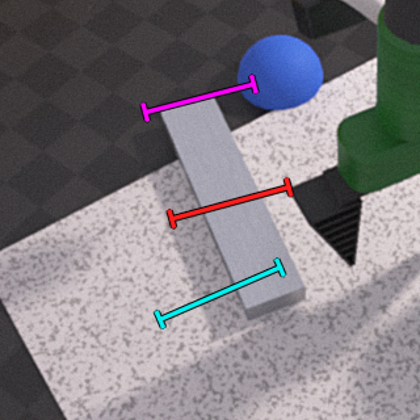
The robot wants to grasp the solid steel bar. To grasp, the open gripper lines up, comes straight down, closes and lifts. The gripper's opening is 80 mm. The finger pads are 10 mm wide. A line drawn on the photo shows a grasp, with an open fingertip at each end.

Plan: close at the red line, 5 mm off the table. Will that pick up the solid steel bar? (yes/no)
yes
